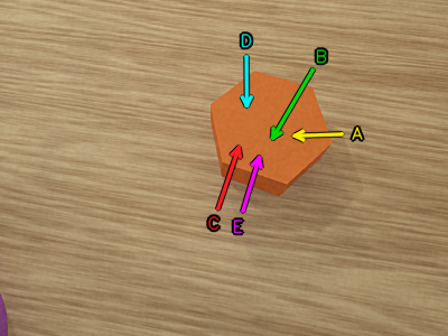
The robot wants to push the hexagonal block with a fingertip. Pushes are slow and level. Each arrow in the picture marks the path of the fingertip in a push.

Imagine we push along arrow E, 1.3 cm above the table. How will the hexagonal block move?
It slides along with almost no turn.
